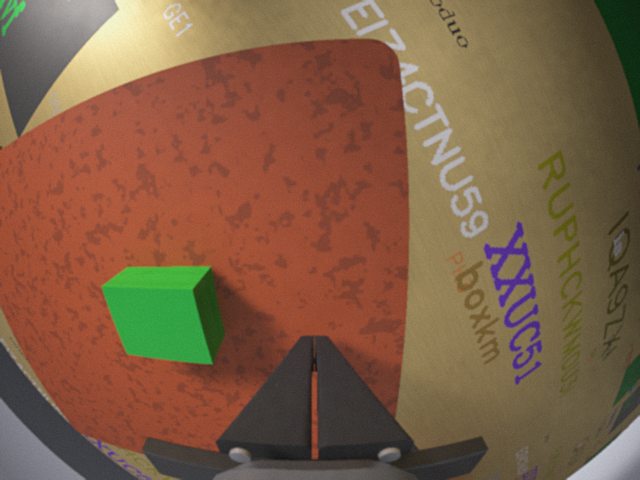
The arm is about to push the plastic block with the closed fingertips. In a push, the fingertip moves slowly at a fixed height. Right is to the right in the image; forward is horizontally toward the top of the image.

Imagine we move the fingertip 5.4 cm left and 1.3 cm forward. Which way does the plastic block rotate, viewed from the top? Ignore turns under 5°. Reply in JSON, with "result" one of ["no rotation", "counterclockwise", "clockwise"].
{"result": "no rotation"}
